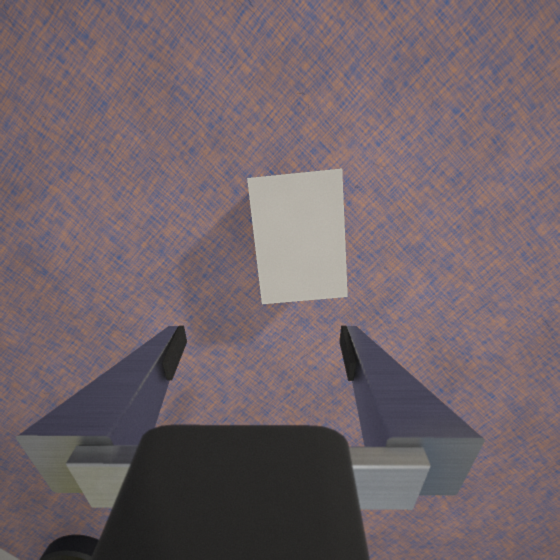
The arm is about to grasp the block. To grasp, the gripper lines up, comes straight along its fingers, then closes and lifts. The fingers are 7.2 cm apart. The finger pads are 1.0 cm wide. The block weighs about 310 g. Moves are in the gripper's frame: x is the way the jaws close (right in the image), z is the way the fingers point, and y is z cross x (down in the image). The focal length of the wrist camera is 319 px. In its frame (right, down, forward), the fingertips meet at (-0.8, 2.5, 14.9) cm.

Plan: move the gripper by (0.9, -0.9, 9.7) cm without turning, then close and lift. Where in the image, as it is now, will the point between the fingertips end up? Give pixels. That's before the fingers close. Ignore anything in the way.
(282, 235)

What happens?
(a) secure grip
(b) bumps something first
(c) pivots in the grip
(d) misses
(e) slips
b

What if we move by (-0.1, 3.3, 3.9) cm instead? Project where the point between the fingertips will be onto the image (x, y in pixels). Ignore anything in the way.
(266, 333)

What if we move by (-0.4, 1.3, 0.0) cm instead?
(254, 353)

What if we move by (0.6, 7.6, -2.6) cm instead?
(276, 480)

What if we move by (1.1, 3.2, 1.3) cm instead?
(286, 364)
